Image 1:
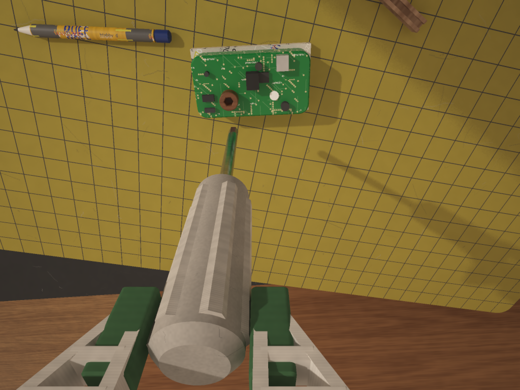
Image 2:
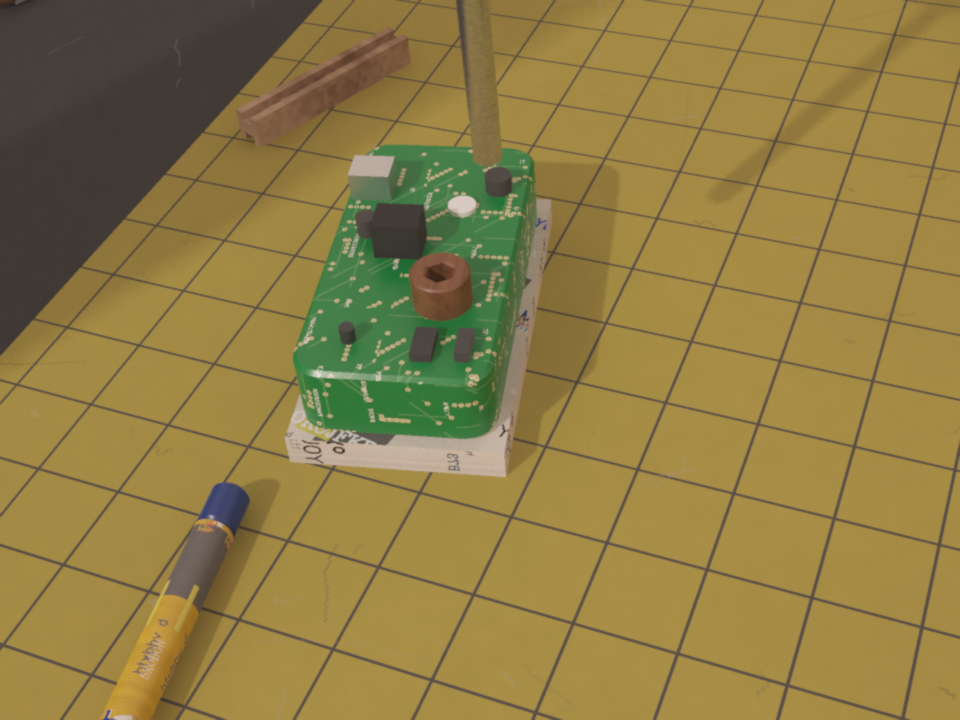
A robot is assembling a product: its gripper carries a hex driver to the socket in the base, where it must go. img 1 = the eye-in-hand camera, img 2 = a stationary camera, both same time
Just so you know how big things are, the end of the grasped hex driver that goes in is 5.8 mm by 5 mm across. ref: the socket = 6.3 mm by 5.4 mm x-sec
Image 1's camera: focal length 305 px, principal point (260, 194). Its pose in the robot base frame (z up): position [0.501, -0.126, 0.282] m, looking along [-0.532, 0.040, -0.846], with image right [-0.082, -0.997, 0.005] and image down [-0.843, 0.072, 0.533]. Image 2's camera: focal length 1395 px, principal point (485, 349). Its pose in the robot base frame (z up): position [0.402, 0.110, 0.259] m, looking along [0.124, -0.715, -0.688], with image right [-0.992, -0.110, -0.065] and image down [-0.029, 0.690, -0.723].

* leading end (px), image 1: (233, 130)
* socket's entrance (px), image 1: (228, 101)
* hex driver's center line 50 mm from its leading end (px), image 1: (227, 165)
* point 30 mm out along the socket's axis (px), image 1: (224, 116)
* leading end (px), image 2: (488, 159)
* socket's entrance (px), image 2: (439, 271)
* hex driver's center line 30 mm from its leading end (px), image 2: (474, 19)
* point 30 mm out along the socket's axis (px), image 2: (425, 149)
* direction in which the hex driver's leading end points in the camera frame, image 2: [0.08, 0.73, 0.67]
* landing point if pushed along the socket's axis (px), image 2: (496, 260)
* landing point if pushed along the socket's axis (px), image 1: (236, 117)
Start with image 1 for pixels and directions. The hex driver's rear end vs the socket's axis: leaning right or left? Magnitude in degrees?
0°
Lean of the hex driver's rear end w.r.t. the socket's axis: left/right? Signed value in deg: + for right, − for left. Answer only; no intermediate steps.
0
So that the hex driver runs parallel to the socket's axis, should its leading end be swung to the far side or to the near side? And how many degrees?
near side, 1°
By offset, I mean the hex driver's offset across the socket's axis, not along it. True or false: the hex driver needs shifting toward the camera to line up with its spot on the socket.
True
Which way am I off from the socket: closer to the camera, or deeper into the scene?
Deeper into the scene.
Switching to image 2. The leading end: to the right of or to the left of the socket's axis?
right
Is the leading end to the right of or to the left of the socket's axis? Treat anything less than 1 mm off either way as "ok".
right
